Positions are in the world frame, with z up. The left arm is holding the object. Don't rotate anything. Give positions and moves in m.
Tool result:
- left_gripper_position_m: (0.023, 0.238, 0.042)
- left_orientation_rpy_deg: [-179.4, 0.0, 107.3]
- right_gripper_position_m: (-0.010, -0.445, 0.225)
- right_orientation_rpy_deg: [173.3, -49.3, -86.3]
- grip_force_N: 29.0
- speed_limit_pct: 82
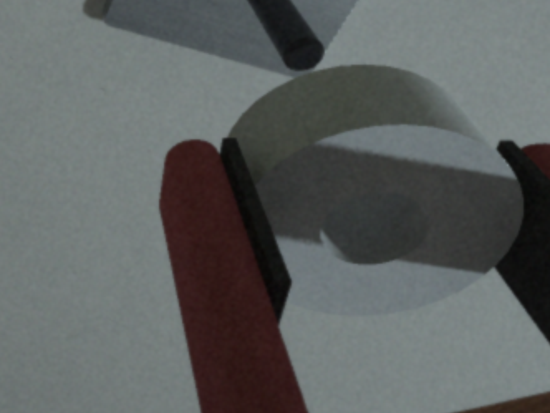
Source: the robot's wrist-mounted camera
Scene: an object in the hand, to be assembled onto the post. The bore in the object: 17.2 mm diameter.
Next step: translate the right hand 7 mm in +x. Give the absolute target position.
(-0.003, -0.445, 0.225)
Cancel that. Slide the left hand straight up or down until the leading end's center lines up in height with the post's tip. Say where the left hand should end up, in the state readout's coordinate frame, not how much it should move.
(0.023, 0.238, 0.010)
